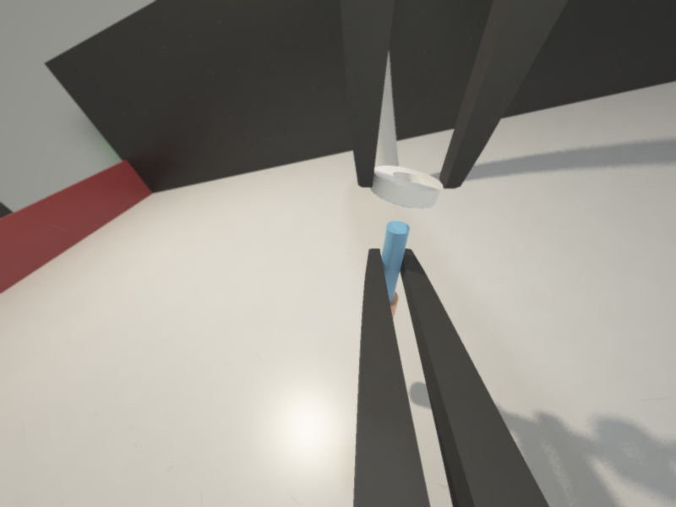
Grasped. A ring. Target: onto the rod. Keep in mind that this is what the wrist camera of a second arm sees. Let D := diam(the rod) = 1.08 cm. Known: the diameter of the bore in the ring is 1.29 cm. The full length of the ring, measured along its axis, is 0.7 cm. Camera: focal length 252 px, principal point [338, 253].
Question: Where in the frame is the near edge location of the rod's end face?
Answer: [396, 233]
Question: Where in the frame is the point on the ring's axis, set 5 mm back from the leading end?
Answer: [405, 182]
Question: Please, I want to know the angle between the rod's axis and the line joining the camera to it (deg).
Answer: 56 deg
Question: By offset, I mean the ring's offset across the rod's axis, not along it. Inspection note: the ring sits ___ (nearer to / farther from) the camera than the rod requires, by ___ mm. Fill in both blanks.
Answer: Farther from, 3.8 mm
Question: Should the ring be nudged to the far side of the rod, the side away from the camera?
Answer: No
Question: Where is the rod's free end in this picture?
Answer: [398, 227]
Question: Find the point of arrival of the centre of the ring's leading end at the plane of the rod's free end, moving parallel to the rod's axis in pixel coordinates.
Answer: [396, 222]
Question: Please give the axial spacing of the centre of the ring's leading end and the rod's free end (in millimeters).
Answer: 15.1 mm
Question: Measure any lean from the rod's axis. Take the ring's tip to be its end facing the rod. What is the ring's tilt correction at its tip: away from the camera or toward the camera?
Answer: The tip needs 8° away from the camera.
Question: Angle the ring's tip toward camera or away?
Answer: away
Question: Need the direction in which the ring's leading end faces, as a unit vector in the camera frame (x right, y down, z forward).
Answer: [-0.15, 0.81, 0.57]
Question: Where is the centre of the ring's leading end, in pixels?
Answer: [402, 193]
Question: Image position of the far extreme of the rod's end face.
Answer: [399, 221]
